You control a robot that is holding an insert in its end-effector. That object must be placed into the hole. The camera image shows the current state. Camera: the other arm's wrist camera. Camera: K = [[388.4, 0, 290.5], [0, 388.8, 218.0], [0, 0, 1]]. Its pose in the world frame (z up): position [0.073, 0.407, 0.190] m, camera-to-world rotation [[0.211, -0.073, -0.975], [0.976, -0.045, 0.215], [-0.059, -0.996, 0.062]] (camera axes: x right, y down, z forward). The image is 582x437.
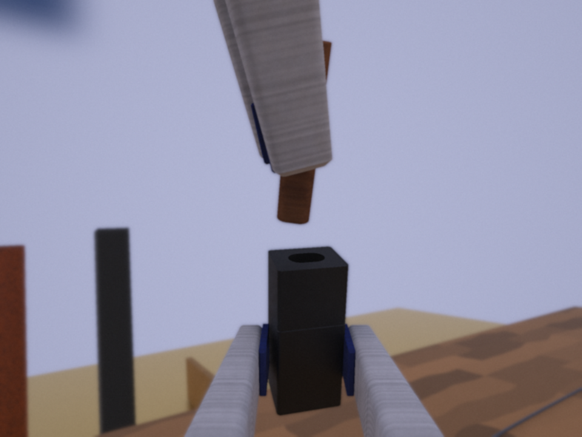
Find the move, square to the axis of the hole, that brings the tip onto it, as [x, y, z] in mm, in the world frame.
[5.3, 2.7, -1.8]
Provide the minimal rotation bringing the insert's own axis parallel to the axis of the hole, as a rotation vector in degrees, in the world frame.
[1, -16, 0]
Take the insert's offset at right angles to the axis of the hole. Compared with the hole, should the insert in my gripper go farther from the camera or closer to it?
It should go closer to the camera.
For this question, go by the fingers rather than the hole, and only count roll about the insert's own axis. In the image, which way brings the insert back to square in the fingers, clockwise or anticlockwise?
anticlockwise
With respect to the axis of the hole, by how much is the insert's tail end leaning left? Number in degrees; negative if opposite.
-5
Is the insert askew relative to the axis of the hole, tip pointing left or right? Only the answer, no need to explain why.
Left
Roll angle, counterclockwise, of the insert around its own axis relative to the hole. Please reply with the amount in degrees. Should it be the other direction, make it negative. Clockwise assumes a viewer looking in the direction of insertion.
-19
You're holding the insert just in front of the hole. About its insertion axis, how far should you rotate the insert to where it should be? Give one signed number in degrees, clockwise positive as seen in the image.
-19°
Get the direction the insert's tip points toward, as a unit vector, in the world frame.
[-0.57, -0.01, -0.82]
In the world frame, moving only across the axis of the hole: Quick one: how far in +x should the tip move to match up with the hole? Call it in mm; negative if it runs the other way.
+5.3
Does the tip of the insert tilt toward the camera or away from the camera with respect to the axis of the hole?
Away
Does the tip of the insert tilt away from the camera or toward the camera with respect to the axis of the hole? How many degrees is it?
Away, 15°
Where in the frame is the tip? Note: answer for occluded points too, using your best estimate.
[292, 218]
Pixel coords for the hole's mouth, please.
[306, 257]
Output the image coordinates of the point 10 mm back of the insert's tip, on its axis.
[296, 185]
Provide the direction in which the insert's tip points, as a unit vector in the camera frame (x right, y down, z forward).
[-0.09, 0.86, 0.50]
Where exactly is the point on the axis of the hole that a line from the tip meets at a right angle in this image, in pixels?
[307, 223]
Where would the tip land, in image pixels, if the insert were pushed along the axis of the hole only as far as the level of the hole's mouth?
[292, 251]
